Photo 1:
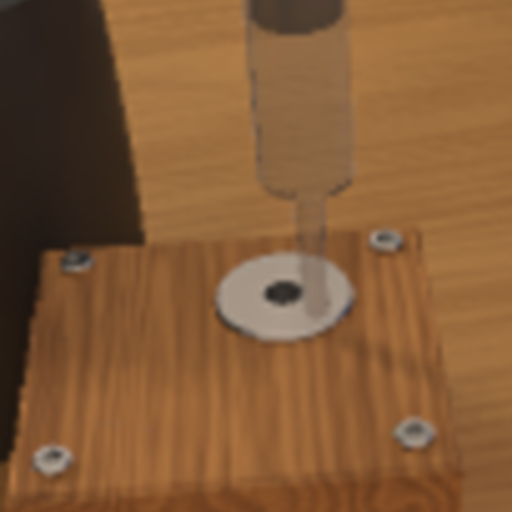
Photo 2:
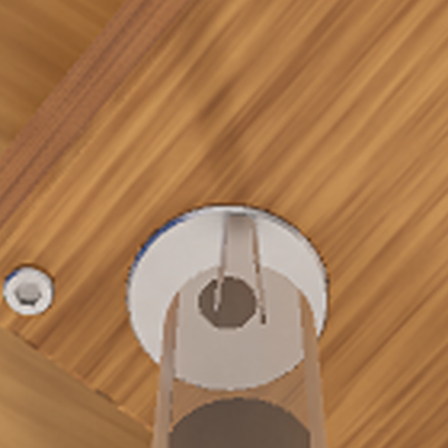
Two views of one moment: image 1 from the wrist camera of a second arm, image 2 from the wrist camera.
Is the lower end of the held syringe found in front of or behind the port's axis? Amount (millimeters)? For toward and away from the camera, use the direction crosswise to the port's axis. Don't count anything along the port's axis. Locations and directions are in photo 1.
7 mm in front
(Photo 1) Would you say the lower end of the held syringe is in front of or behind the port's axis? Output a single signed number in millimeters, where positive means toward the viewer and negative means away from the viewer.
7
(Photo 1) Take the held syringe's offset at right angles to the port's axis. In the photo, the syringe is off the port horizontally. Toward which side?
The right side
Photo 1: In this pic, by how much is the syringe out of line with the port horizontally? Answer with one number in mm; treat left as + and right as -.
-4 mm
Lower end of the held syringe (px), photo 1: [315, 310]
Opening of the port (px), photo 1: [283, 292]
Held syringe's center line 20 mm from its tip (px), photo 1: [307, 186]
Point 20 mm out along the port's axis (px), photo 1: [273, 172]
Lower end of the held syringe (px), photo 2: [239, 231]
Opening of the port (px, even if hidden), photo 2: [227, 303]
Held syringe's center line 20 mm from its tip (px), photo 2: [239, 322]
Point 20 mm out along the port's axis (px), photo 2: [226, 399]
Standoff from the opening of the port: 2 mm
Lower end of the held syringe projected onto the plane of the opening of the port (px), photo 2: [239, 223]
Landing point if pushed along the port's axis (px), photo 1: [316, 321]
